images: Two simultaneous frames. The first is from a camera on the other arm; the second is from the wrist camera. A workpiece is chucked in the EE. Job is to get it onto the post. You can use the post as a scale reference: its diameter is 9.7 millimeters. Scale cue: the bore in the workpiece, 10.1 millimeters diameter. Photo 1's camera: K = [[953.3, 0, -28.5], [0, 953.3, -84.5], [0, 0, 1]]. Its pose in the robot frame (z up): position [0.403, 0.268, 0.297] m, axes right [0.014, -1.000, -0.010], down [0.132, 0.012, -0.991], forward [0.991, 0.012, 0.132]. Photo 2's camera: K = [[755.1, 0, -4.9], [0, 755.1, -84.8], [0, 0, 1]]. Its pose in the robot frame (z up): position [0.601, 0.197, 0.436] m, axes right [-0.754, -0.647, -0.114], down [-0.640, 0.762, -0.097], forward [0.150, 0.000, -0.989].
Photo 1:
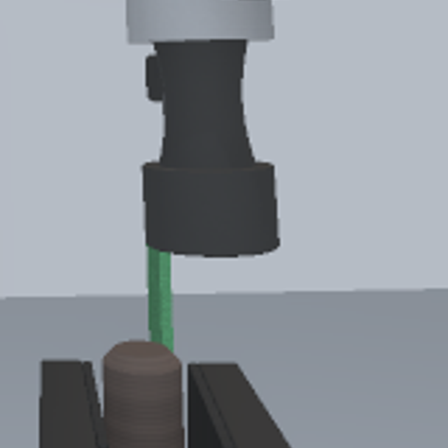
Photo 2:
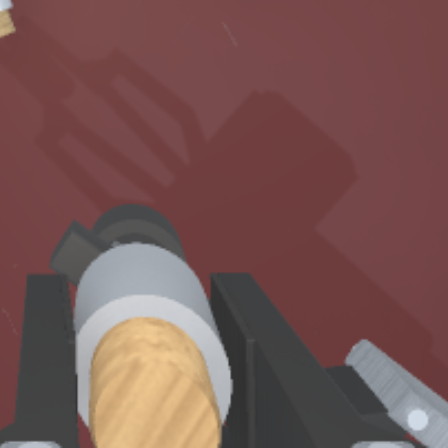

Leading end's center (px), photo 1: (211, 244)
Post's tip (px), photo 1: (141, 348)
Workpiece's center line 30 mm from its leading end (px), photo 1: (200, 49)
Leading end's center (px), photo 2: (134, 252)
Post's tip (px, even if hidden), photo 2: (187, 388)
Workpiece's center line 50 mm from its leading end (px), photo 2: (147, 363)
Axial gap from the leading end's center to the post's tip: 6.9 mm
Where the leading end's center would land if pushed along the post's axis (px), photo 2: (132, 241)
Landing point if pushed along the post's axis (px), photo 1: (213, 291)
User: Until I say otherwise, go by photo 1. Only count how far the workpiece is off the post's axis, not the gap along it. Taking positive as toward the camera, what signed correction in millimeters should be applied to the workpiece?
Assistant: +30.8 mm
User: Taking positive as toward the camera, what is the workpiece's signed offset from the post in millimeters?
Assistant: -30.8 mm
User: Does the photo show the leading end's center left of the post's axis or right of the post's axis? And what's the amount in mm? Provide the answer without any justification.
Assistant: Right, 10.1 mm
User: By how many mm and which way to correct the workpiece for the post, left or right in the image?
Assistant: 10.1 mm left
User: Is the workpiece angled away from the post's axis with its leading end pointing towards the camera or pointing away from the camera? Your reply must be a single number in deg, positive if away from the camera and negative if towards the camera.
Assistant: -1
